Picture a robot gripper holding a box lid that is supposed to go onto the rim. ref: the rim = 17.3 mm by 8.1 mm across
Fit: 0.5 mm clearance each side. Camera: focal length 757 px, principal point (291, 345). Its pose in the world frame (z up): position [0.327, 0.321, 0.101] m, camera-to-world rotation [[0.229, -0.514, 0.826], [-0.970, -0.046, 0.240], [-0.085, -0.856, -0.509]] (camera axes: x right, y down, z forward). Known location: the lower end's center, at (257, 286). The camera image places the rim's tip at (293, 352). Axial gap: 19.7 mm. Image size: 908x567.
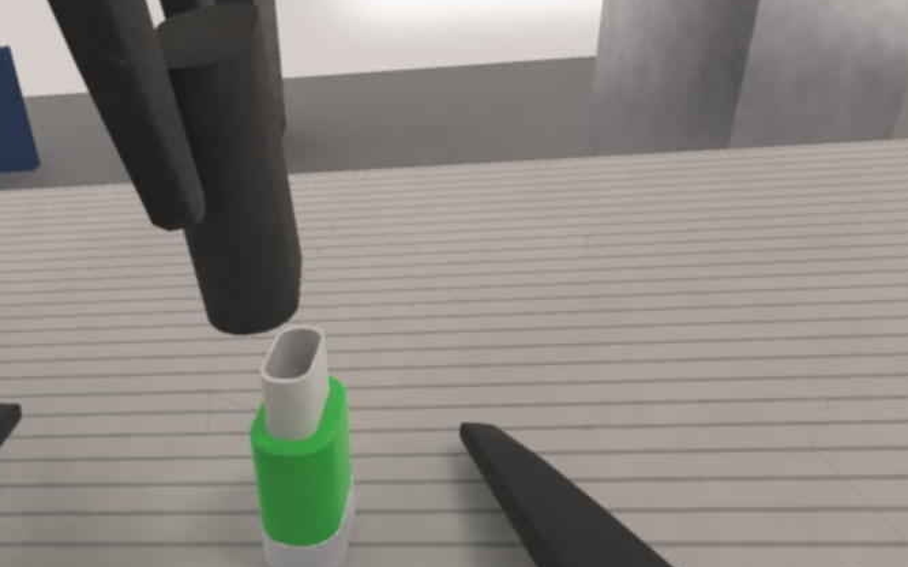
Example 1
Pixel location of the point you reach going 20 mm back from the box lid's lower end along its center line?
(224, 139)
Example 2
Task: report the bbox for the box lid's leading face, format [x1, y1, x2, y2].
[208, 244, 302, 336]
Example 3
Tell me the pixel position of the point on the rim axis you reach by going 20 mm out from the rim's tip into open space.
(282, 235)
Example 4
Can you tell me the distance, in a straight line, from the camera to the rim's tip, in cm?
12.0 cm
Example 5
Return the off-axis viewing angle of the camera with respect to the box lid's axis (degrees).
57
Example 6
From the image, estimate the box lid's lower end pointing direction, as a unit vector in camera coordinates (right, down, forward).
[0.16, 0.77, 0.61]
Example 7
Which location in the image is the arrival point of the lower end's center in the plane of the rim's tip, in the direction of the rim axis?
(272, 412)
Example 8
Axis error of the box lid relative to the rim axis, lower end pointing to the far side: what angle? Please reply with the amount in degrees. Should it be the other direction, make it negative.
7
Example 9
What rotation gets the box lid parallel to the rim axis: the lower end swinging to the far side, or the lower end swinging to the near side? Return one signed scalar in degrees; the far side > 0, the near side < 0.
-7
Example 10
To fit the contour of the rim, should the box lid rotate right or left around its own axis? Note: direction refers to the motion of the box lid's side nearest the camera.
Left
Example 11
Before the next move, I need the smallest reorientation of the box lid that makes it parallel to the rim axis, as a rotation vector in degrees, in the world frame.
[2, 8, 0]
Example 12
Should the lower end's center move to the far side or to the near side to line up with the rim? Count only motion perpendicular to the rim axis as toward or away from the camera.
Far side
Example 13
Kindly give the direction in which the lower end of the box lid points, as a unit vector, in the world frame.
[0.14, -0.04, -0.99]
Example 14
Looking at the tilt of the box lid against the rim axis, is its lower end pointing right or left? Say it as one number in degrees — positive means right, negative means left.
5
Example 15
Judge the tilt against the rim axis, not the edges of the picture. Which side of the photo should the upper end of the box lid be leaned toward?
The right.
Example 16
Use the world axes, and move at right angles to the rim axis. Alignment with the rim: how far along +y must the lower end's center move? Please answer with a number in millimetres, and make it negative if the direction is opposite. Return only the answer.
0.6
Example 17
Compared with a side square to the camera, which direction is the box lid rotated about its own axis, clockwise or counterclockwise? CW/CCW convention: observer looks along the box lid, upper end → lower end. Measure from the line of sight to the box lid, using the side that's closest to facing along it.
Clockwise
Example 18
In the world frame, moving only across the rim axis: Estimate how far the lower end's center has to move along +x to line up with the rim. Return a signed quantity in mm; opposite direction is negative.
16.0
